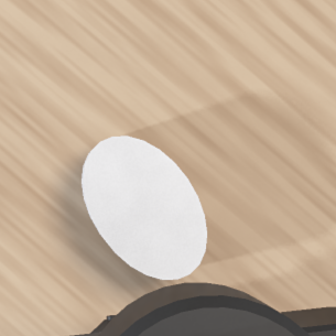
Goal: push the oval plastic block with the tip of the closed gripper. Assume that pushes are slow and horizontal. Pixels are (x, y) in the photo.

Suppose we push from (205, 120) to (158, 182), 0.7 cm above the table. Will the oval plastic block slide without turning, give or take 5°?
Yes
